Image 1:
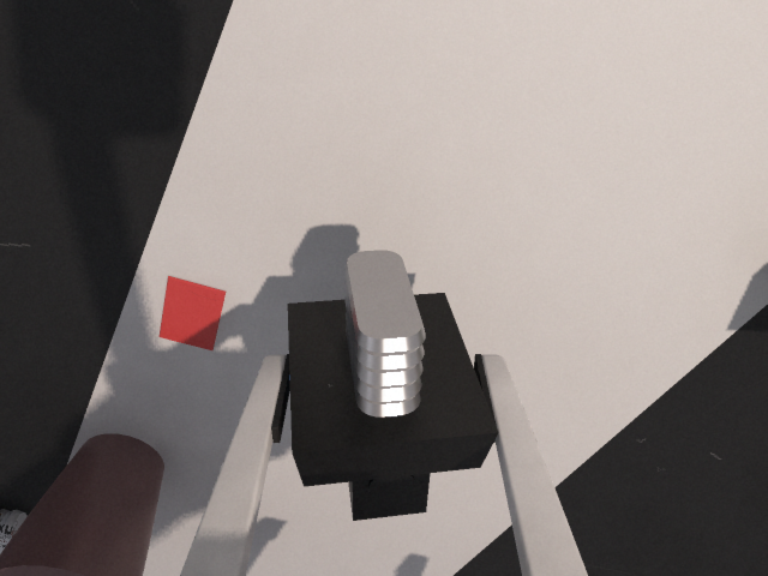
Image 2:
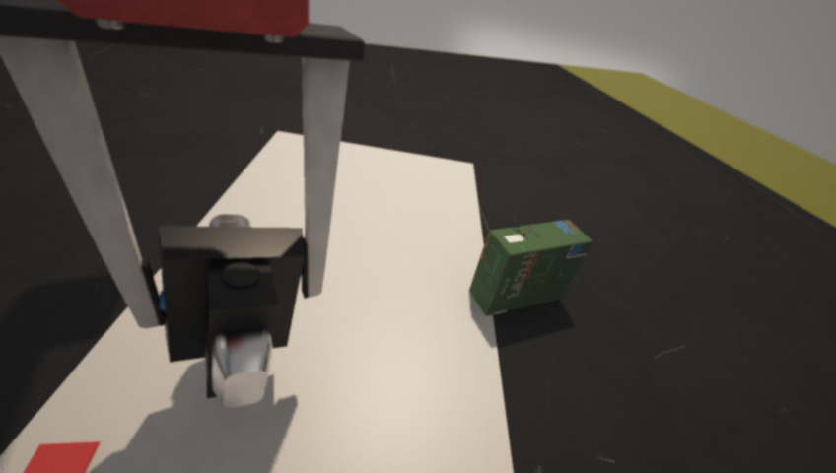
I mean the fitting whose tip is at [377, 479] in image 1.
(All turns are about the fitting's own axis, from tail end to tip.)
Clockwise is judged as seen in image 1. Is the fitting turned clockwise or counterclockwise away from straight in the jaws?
Counterclockwise
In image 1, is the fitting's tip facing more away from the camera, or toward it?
Away
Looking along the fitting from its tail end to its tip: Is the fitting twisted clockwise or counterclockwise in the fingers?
Counterclockwise
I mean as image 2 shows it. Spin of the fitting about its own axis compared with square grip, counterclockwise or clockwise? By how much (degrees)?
Clockwise, 8°
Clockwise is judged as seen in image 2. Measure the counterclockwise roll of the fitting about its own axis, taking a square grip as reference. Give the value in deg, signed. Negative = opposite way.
-8
